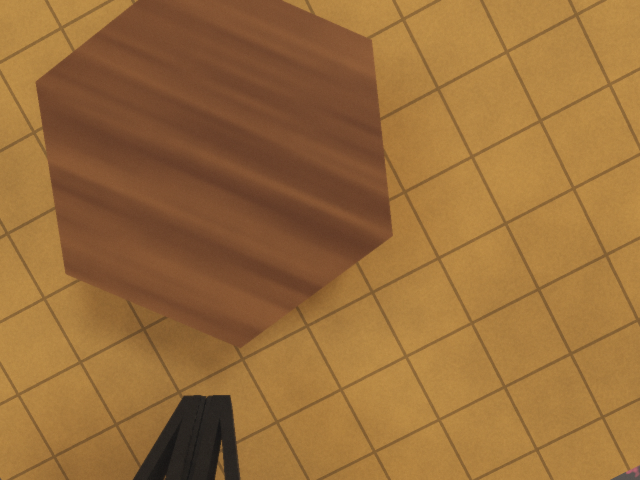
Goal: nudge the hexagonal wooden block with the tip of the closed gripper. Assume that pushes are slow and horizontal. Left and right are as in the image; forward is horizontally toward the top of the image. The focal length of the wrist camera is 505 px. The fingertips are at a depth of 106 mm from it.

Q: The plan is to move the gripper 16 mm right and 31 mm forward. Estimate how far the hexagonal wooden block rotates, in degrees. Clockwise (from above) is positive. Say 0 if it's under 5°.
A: -18

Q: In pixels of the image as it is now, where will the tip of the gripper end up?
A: (283, 257)

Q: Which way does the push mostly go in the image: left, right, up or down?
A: up

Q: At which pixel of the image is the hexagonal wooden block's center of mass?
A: (232, 166)

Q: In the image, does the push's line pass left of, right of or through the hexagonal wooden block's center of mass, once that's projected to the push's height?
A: Right of it

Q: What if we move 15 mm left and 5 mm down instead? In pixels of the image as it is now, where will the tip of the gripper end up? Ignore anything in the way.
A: (148, 394)

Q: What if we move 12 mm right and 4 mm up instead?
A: (261, 409)

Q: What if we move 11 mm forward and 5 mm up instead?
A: (201, 358)
